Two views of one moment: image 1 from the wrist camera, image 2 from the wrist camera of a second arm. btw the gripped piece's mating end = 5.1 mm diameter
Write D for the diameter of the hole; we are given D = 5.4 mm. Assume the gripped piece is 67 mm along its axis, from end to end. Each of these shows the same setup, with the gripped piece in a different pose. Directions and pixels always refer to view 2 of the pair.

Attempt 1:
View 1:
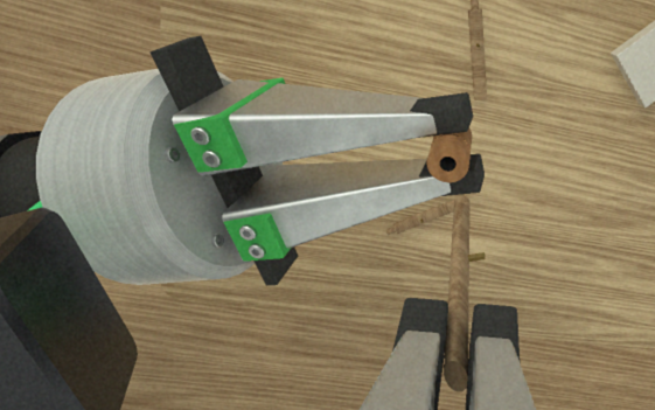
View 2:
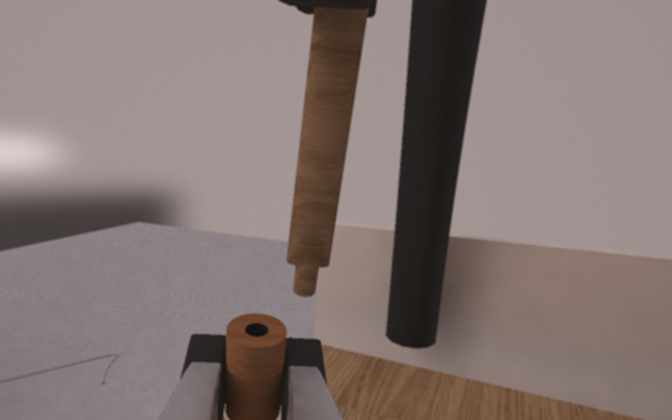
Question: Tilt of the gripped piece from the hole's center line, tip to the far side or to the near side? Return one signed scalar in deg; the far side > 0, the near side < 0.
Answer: -2.3

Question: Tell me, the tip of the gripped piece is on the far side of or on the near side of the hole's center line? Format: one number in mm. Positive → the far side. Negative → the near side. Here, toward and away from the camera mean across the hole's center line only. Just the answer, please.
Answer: 3.8

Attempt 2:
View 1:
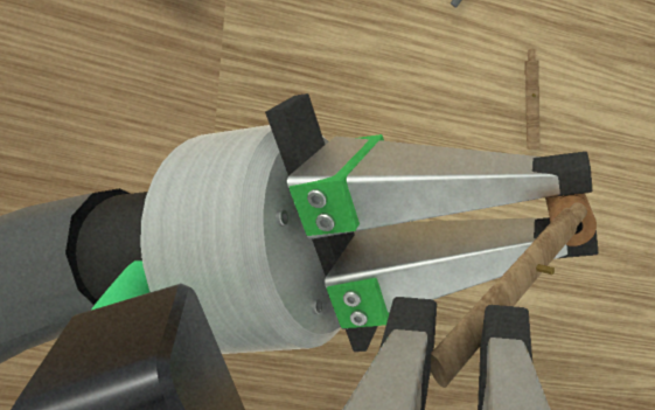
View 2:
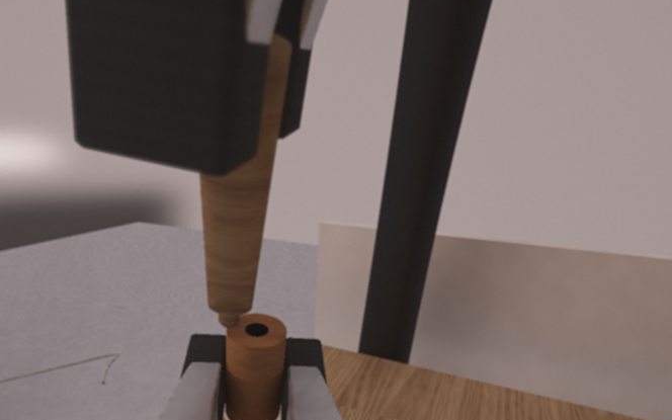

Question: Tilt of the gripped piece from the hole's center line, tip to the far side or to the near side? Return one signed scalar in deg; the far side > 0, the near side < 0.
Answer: 34.6

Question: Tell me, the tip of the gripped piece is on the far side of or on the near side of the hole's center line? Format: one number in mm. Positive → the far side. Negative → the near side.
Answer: 2.2

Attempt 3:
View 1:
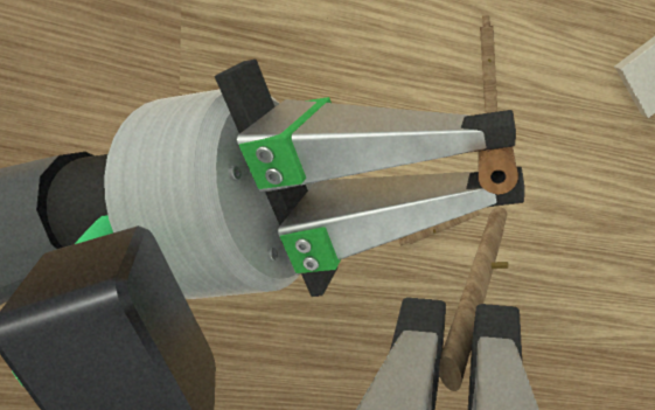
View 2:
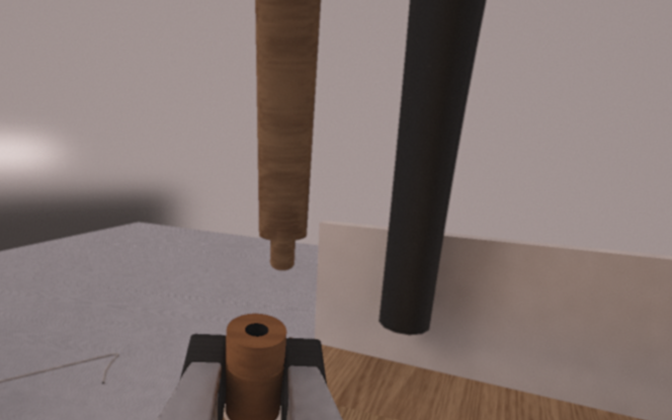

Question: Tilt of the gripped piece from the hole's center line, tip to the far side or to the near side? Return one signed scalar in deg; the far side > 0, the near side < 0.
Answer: 10.8

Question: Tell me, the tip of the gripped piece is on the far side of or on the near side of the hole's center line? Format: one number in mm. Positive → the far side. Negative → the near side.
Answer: -1.0

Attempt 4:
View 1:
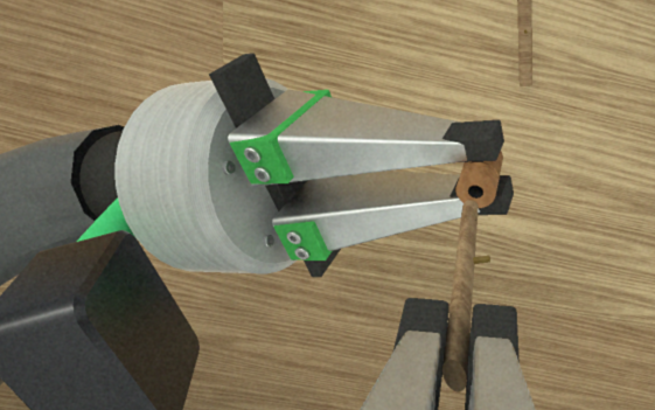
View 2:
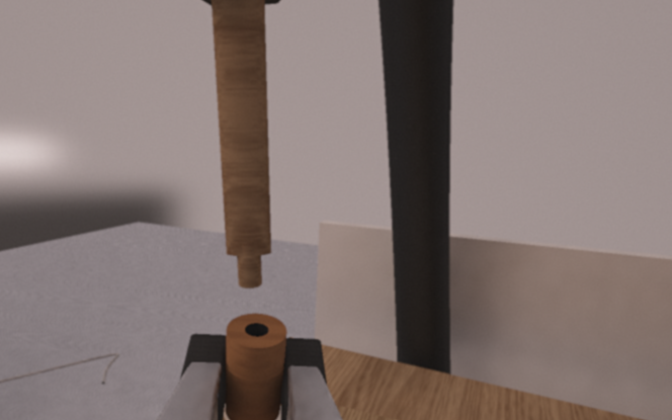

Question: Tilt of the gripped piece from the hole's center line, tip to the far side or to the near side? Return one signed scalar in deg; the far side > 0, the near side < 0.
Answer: -7.7

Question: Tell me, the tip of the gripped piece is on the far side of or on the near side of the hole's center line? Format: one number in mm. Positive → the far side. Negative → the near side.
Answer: 0.4

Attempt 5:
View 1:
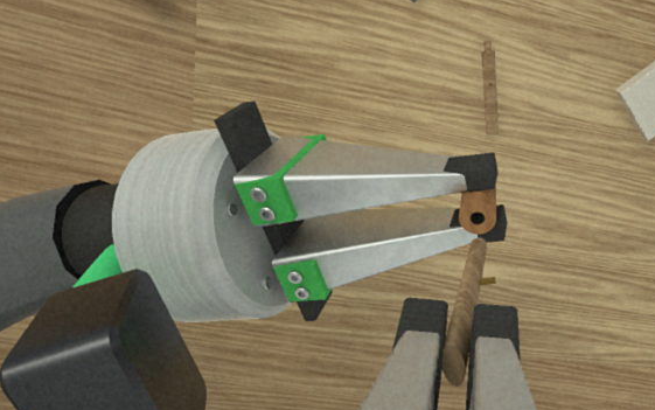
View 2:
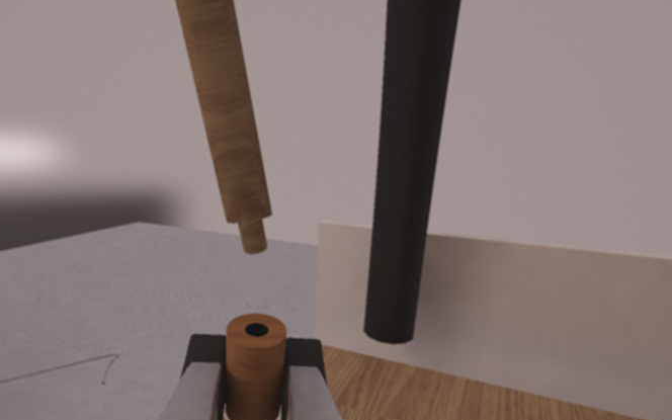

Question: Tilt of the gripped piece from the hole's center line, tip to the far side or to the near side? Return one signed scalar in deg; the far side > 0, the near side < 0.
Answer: 0.3

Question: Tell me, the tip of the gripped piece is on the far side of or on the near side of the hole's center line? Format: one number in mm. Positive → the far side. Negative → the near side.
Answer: 1.5
